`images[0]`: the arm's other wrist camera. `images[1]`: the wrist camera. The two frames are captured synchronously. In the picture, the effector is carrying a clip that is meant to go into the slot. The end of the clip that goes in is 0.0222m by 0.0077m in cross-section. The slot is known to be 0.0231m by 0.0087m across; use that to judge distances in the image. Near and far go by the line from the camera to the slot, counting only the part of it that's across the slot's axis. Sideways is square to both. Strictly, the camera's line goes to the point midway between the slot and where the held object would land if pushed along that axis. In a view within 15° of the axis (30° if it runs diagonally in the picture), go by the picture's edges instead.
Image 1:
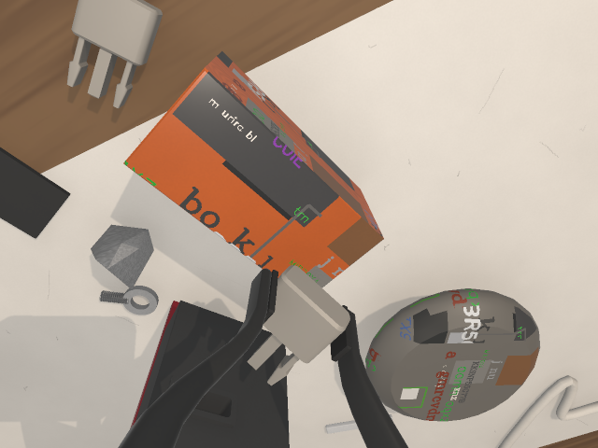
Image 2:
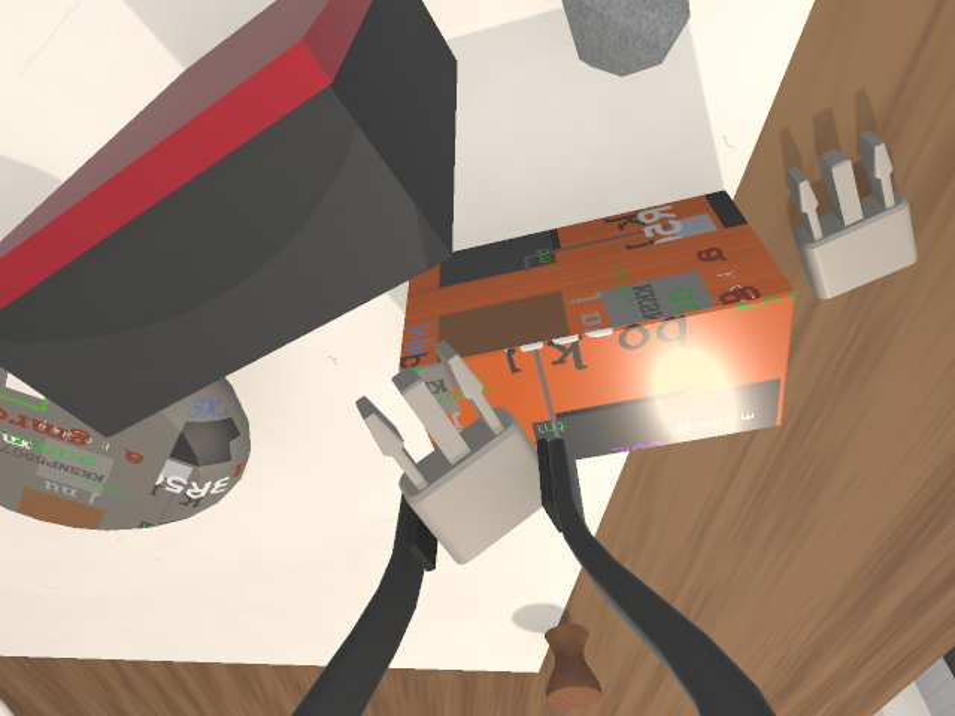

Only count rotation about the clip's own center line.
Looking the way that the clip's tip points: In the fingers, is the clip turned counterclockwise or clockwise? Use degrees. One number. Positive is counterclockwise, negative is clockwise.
-26
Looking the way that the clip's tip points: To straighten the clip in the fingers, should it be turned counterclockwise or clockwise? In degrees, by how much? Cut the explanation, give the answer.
26° counterclockwise
